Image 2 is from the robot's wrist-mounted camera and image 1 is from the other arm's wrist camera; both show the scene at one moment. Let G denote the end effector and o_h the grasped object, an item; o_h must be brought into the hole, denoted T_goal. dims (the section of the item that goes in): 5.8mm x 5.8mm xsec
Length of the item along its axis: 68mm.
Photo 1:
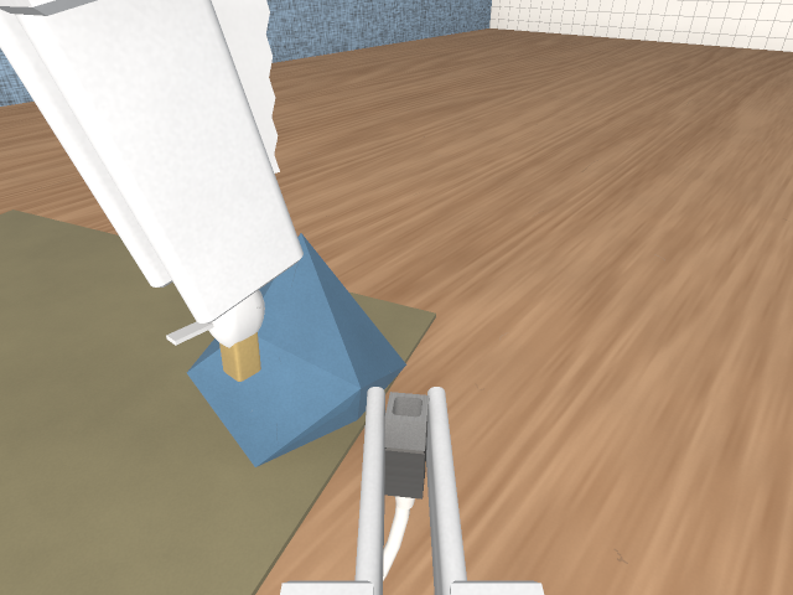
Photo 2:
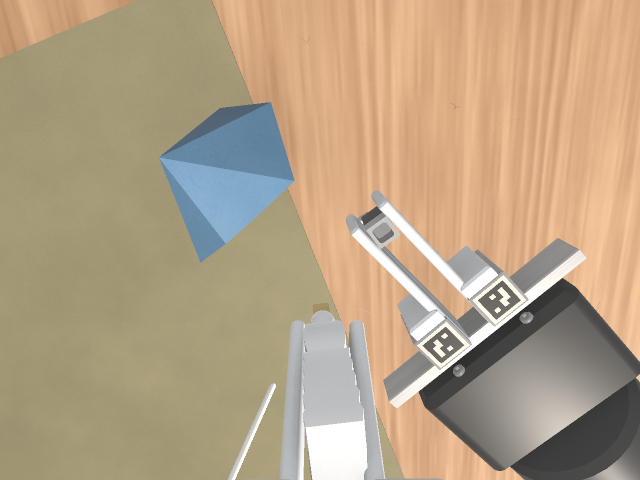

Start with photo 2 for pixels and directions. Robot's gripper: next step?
Tilt the item's back end 3 degrees left, pivoting on its tip. Roll it 31 degrees counterclockwise, as seen from its back end. Shift the item 27.0 mm right and 20.7 mm to the near side. Then guide it straight in.

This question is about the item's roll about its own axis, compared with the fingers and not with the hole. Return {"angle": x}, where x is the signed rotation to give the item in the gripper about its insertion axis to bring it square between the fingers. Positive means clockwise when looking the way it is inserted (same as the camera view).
{"angle": 6}

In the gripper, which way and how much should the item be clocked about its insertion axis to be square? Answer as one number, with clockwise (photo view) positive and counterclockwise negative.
6°
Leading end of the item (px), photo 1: (242, 370)
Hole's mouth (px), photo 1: (407, 406)
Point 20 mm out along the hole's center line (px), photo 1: (409, 328)
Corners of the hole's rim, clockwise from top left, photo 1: (395, 396), (423, 398), (420, 417), (391, 414)
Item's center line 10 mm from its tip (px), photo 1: (237, 329)
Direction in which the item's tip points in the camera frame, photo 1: [-0.05, 0.87, 0.50]
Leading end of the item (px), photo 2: (321, 310)
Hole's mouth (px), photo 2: (383, 232)
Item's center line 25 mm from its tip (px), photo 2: (325, 346)
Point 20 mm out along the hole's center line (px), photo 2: (391, 247)
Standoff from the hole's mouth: 11.3 mm
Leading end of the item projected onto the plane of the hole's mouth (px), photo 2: (321, 298)
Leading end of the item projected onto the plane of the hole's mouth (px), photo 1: (249, 413)
